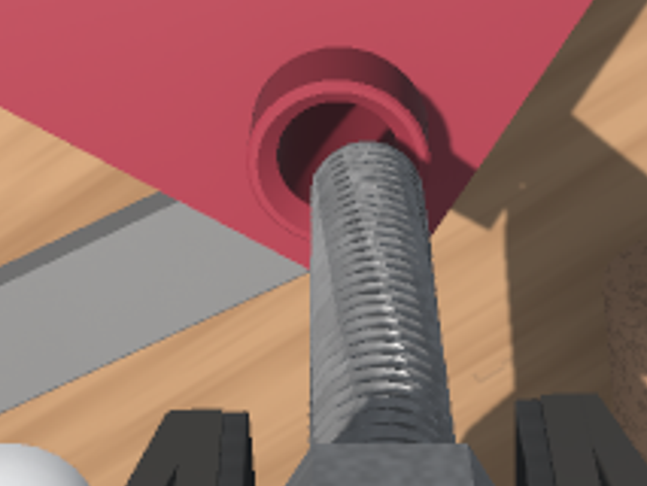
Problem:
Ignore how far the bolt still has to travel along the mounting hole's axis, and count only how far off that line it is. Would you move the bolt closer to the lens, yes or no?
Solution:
Yes
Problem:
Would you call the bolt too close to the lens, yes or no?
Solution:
No
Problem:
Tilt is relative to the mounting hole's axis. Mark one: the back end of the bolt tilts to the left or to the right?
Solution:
right
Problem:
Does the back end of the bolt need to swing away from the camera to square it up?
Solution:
Yes
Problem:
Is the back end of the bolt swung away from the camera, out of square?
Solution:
No
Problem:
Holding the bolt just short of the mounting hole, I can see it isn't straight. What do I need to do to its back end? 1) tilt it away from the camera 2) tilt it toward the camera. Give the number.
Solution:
1
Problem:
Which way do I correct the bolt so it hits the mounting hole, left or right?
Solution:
left
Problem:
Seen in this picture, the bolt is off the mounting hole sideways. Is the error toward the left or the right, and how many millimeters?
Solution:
Toward the right, 3 mm
